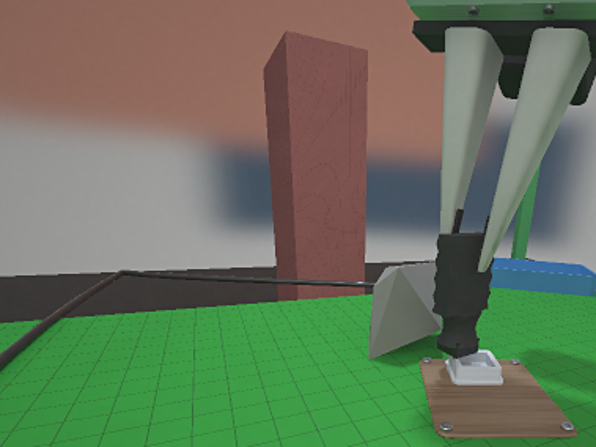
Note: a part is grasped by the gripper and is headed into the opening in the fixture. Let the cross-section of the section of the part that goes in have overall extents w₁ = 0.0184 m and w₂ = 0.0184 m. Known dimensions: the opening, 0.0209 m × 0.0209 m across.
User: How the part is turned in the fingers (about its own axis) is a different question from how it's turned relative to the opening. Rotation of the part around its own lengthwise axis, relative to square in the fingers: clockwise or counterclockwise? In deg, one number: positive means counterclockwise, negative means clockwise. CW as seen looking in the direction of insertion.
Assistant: -24.6
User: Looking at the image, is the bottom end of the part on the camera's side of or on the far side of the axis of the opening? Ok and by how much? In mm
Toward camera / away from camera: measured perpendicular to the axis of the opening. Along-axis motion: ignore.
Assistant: Can't tell exactly from this view: probably between 6.0 mm to the camera's side and 5.0 mm to the far side. A closer look or another angle would help.
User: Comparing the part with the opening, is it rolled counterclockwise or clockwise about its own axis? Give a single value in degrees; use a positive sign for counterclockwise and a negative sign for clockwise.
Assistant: 31.4
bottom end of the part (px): [457, 350]
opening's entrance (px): [474, 358]
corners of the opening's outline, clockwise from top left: [455, 351], [486, 352], [495, 366], [461, 365]
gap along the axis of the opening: 3.9 mm
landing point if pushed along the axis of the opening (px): [456, 356]
